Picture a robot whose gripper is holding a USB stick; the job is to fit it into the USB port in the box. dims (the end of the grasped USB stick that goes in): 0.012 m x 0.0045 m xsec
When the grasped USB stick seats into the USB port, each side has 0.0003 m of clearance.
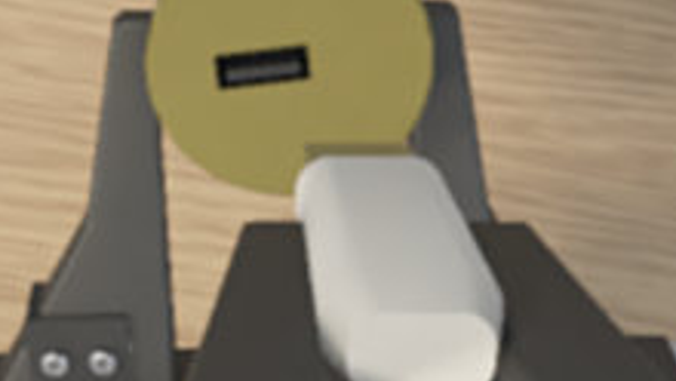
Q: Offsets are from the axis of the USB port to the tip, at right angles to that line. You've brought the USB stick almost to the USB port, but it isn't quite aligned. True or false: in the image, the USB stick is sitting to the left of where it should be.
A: False

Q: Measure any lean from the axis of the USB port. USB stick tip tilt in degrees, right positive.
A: -2

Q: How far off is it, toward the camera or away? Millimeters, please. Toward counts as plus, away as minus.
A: -5 mm

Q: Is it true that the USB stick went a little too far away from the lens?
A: Yes

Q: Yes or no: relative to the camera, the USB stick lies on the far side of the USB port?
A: Yes

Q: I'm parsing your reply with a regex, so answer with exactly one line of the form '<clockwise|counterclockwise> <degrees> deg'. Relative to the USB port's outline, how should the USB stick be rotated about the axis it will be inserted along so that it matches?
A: counterclockwise 8 deg

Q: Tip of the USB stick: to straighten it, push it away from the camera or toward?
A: Toward

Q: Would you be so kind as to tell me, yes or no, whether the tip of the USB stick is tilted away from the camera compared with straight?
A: Yes

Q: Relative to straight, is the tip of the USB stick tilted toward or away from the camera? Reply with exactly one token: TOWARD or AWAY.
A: AWAY
